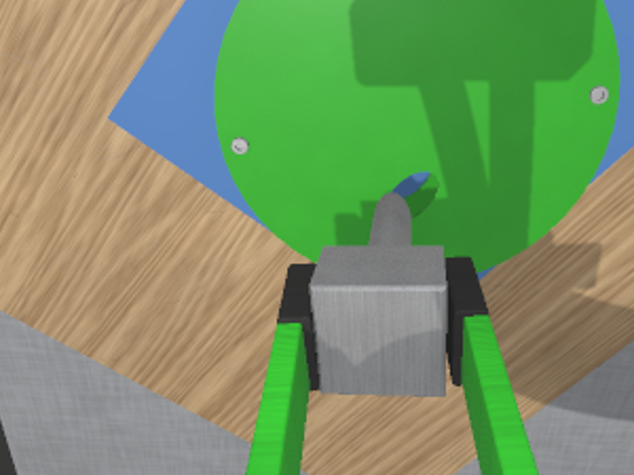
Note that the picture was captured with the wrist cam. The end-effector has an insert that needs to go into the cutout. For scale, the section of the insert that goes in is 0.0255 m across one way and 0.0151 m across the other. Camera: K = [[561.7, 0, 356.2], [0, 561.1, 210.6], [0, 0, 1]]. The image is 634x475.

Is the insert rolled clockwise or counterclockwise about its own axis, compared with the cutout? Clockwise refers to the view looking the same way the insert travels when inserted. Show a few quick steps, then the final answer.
Across its tip, its midline runs from [376, 221] to [409, 221]
Matched to the cutout, that would run from [380, 210] to [404, 231]
So it's rolled about 43° counterclockwise
So: Counterclockwise
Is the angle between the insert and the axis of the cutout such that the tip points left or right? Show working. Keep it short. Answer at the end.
Tip at [392, 221]
50 mm back along its center line: [385, 284]
If it were straight, that would be at [400, 295]
The difference has a component of 12.7 px left
At about 3.1 px/mm, that's 12.7 / 3.1 = 4.1 mm
Its back end leans asin(4.1 / 50) = 5° that way, so its tip points right
So: Right
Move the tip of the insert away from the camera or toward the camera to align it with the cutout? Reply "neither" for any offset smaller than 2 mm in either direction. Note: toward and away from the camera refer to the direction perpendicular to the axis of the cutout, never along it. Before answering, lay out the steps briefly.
Tip at [392, 221], cutout at [411, 197]
Gap along the axis ≈ 4.1 mm
Pushed straight in, it lands at [392, 216]
Its miss has a component of 15.9 px away from the camera
Scale that way ≈ 2.18 px/mm
Offset = 15.9 / 2.18 = 7.3 mm
So: Toward
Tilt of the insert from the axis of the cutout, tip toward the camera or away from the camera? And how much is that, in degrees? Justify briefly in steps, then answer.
Tip at [392, 221]
50 mm back along its center line: [385, 284]
If it were straight, that would be at [400, 295]
The difference has a component of 11.9 px toward the camera
At about 2.54 px/mm, that's 11.9 / 2.54 = 4.7 mm
Its back end leans asin(4.7 / 50) = 5° that way, so its tip points away from the camera
So: Away, 5°
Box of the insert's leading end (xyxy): [376, 194, 409, 247]
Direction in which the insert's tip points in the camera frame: [0.10, -0.39, 0.91]
